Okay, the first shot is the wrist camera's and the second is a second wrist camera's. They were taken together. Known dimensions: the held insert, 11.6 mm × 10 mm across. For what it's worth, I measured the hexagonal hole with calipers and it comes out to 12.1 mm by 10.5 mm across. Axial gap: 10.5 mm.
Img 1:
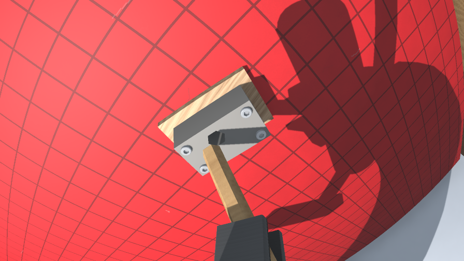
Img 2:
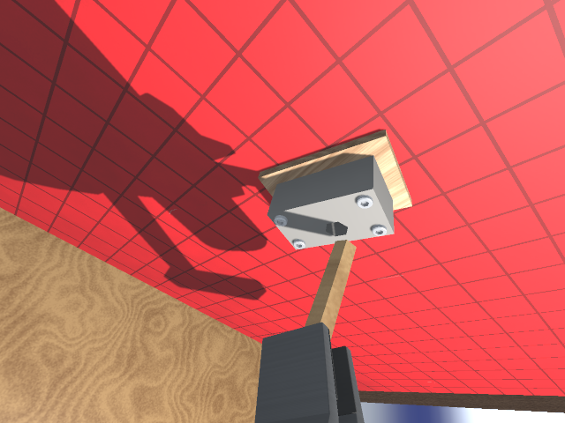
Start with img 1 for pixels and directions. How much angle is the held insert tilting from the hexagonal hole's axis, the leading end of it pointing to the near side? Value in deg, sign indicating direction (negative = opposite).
10
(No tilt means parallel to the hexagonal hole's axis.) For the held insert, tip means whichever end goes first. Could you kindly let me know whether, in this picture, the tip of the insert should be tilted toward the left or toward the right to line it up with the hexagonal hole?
The tip should be tilted toward the right.
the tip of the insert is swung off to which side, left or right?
left
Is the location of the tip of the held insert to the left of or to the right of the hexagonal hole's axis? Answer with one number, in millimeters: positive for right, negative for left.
-4.9
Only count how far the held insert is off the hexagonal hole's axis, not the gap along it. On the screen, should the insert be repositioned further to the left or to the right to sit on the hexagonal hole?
It should be repositioned further to the right.
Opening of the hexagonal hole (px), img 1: (216, 138)
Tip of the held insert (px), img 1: (211, 150)
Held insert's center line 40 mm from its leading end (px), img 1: (237, 208)
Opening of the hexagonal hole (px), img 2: (336, 229)
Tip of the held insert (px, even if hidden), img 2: (345, 247)
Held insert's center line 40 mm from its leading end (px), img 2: (322, 318)
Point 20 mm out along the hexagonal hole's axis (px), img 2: (332, 262)
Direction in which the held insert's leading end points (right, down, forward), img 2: [0.37, -0.59, 0.72]
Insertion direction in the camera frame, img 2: [0.21, -0.73, 0.65]
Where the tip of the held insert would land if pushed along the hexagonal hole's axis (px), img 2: (346, 230)
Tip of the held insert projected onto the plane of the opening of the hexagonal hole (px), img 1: (208, 140)
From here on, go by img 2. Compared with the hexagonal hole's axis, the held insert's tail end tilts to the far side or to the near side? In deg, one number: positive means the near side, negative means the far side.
10
